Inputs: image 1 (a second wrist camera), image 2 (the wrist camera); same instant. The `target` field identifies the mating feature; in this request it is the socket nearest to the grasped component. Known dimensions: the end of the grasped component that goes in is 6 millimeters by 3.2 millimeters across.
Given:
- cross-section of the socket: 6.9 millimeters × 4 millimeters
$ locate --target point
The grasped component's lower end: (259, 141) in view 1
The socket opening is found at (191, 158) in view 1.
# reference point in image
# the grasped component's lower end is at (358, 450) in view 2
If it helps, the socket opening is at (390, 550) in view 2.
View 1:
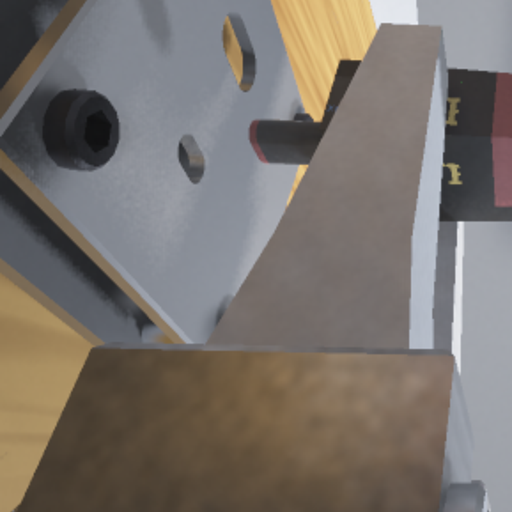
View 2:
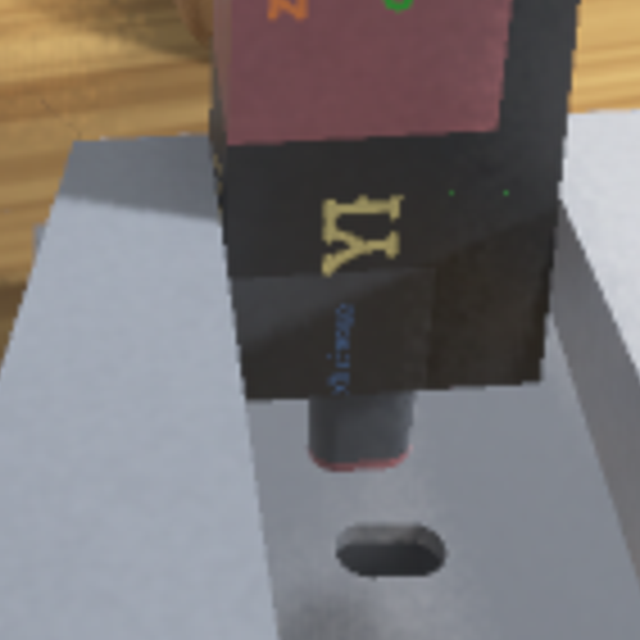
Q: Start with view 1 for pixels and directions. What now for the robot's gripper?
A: Tilt the grasped component's back end 2 deg toward the bottom of the picture and 3 deg to the far side, pivoting on its tip. Move the grasped component 2.5 mm toward the bottom of the picture and 1.4 mm to the far side. Then push it straight in.
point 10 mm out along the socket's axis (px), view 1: (282, 165)
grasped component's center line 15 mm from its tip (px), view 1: (393, 146)
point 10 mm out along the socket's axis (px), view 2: (411, 438)
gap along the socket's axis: 7.7 mm
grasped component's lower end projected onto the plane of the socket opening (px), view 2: (345, 535)
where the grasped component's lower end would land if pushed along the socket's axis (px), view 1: (187, 136)

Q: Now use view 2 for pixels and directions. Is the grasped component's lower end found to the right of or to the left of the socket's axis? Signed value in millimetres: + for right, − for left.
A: -2.9

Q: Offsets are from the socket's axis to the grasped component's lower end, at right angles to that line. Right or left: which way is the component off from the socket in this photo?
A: It's off to the left.
